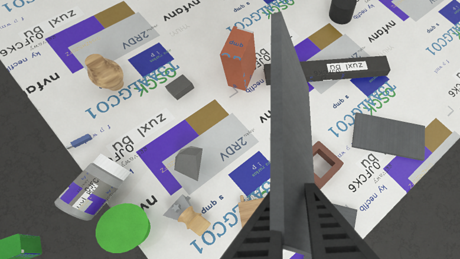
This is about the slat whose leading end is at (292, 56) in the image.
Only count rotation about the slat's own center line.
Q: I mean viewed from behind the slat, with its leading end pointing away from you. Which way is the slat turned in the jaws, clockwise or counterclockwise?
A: Counterclockwise
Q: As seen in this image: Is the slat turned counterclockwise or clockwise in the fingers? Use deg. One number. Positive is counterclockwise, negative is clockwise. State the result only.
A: 15.6
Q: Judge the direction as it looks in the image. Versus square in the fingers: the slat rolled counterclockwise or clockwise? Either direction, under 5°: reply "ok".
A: Counterclockwise
